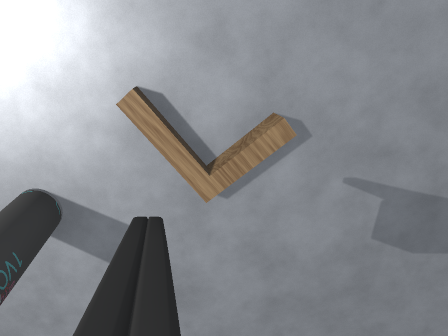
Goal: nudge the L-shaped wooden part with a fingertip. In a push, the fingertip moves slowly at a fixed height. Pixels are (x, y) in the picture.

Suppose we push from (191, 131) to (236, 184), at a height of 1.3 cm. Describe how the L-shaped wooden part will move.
It slides along with almost no turn.
